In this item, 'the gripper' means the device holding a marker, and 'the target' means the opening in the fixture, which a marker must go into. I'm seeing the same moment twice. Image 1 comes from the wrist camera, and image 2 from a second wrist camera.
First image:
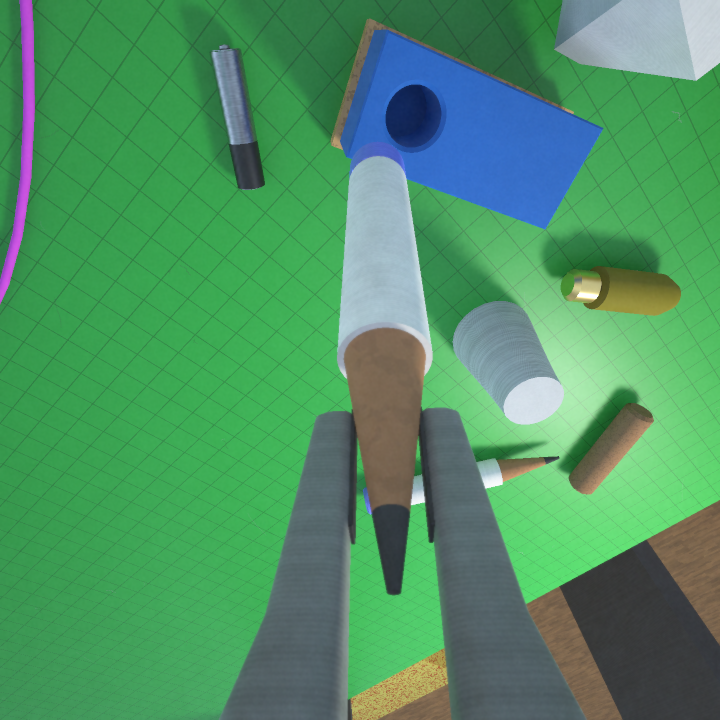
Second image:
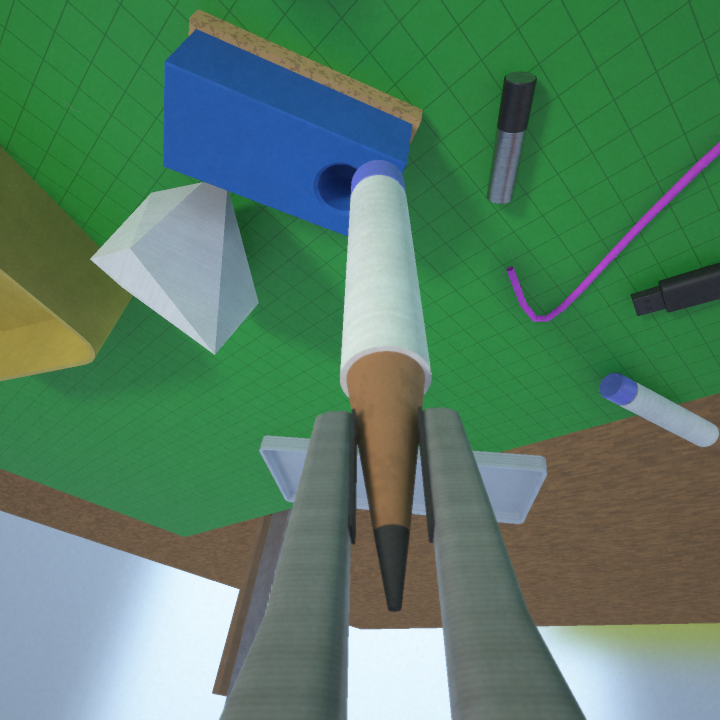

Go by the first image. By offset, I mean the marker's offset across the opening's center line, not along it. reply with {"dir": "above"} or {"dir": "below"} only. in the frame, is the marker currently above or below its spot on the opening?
{"dir": "below"}

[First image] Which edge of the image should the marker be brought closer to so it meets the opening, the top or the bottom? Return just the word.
top

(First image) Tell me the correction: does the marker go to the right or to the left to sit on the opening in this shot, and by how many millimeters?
To the right, 13 millimeters

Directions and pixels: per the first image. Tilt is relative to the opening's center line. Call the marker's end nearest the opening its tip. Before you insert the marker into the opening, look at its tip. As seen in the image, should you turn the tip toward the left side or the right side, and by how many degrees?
The left side, 7 degrees

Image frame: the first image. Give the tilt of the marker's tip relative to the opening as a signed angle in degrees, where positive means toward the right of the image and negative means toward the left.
+7°

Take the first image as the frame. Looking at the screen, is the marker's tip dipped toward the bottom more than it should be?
No
